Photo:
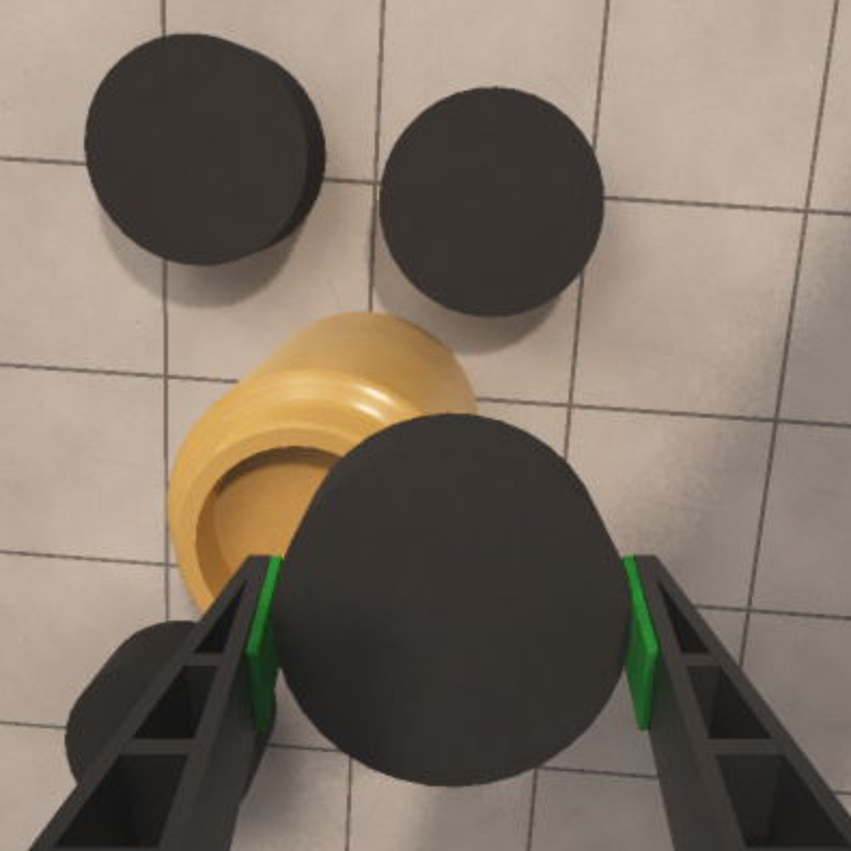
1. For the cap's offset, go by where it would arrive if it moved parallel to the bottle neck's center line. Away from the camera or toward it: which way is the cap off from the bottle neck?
toward

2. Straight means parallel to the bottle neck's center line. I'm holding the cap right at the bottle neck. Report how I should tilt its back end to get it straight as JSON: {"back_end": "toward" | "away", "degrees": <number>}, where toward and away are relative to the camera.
{"back_end": "away", "degrees": 4}

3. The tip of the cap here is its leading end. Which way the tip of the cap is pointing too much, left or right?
It points too much to the left.

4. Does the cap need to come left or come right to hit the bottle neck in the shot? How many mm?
Left, 28 mm

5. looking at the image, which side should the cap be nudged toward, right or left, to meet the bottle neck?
left

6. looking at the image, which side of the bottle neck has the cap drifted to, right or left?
right
